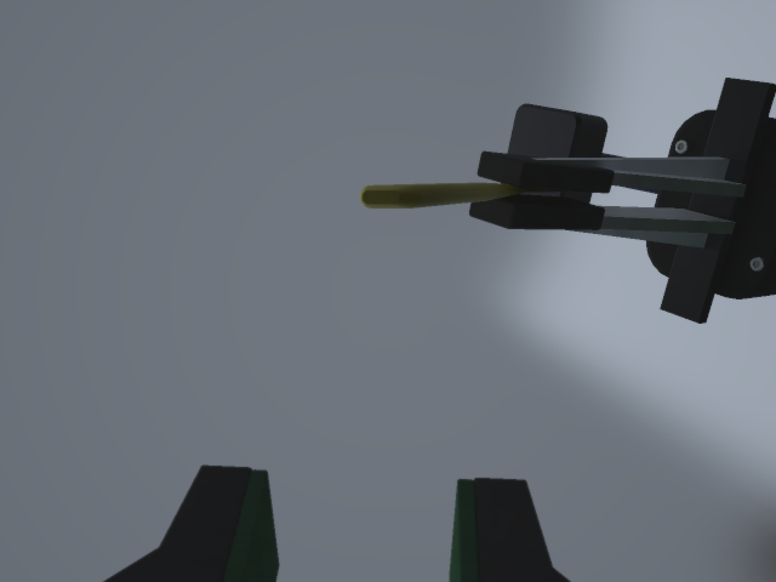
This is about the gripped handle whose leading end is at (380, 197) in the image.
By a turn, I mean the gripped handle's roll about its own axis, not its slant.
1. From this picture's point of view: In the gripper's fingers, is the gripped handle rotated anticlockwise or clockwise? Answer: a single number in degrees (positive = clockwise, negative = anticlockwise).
-12.7
